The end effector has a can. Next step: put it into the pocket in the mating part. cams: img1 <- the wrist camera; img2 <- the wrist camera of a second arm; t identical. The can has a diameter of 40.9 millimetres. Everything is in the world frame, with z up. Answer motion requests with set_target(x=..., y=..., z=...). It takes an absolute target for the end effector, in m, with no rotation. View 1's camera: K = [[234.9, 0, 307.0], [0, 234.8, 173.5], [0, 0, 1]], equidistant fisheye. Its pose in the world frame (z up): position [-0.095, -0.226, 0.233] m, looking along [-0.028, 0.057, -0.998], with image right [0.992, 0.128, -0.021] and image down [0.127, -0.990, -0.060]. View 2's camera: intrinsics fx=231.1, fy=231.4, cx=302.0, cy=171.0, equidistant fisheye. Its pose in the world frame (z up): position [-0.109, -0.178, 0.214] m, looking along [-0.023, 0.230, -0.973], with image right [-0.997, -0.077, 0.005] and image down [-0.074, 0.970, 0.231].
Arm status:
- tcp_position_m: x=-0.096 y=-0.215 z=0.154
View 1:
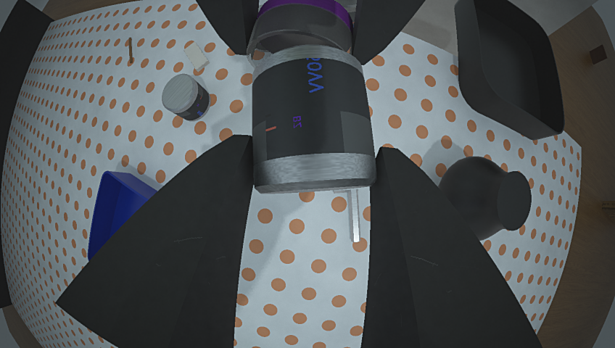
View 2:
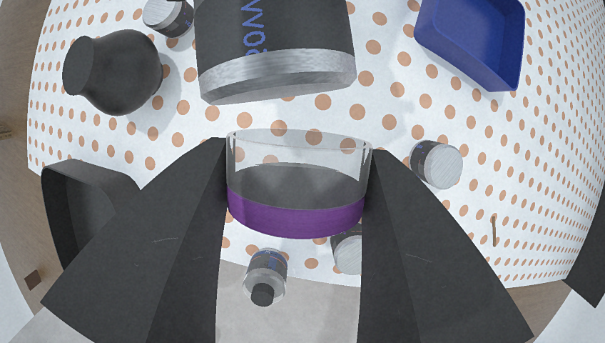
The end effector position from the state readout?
x=-0.096 y=-0.215 z=0.154

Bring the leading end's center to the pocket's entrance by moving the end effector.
set_target(x=-0.102, y=-0.203, z=0.140)
